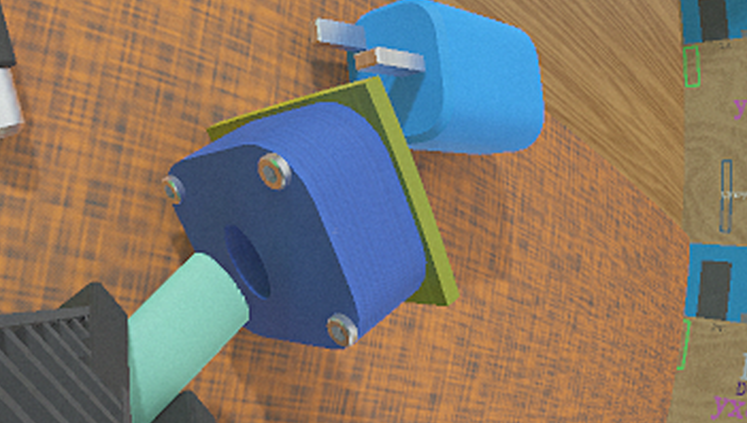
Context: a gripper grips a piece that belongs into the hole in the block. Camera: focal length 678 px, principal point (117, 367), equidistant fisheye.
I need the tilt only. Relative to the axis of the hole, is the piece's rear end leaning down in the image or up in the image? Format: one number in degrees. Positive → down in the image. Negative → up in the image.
10
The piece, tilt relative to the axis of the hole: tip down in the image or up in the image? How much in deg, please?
10° up
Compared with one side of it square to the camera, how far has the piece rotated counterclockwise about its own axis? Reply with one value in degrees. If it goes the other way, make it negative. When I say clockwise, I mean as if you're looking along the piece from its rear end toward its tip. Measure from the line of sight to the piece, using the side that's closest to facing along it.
-27
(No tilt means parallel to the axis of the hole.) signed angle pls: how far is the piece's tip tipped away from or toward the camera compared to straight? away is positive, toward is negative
-4°
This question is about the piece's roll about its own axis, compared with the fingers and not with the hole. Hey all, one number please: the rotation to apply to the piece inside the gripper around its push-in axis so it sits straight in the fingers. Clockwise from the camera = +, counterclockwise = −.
-6°
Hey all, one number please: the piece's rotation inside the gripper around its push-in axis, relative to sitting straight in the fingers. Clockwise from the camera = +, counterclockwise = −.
6°
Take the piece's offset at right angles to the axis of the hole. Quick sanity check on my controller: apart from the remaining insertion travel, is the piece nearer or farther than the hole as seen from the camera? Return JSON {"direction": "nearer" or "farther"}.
{"direction": "nearer"}
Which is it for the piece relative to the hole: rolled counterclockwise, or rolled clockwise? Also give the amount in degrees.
3° clockwise
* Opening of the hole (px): (247, 262)
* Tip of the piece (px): (224, 284)
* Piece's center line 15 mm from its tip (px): (169, 340)
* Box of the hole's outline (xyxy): [224, 224, 270, 299]
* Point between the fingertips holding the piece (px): (120, 381)
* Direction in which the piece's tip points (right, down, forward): [0.69, -0.70, 0.19]
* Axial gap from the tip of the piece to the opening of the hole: 9 mm
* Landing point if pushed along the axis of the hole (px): (260, 260)
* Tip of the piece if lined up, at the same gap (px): (211, 286)
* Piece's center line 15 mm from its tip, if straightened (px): (161, 327)
